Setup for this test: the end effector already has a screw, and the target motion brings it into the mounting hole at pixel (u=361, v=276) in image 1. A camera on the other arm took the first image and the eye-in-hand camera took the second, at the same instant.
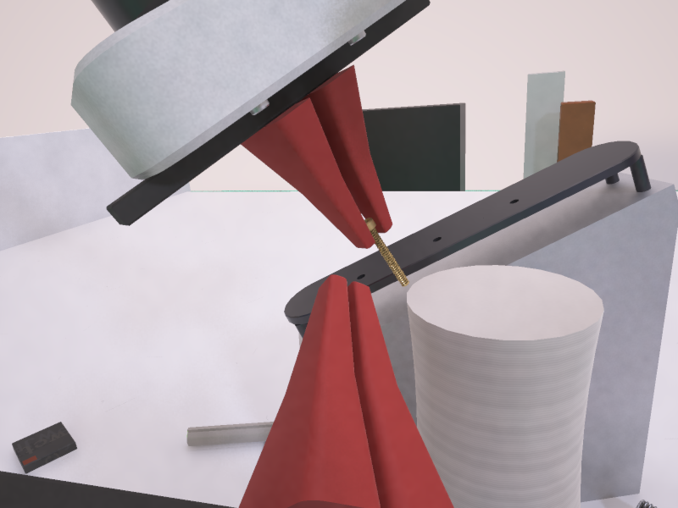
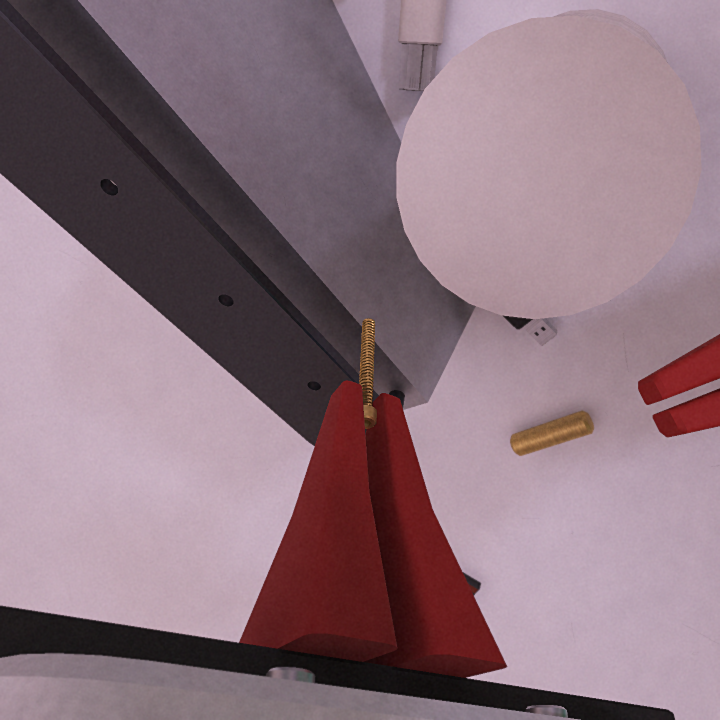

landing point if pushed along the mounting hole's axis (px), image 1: [407, 287]
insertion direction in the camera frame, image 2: [0.16, -0.72, 0.67]
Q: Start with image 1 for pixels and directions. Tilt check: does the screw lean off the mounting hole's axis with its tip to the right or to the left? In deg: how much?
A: right, 7 degrees
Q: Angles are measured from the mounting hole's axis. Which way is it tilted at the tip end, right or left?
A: right
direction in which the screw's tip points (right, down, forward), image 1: [0.53, 0.77, 0.36]
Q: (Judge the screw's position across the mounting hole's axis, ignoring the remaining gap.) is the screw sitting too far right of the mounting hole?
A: yes
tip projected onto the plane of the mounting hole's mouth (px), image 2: [369, 318]
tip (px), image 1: [405, 284]
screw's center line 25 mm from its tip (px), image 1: [368, 225]
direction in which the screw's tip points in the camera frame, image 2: [0.04, -0.77, 0.63]
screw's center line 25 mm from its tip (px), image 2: [364, 415]
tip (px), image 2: [368, 322]
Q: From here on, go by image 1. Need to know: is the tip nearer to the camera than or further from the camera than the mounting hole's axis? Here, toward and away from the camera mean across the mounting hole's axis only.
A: nearer
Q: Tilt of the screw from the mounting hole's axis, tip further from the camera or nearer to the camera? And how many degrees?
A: further, 3 degrees
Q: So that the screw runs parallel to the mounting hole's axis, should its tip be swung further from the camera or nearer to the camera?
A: nearer
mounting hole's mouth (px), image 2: [314, 385]
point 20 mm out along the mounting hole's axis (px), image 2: [296, 449]
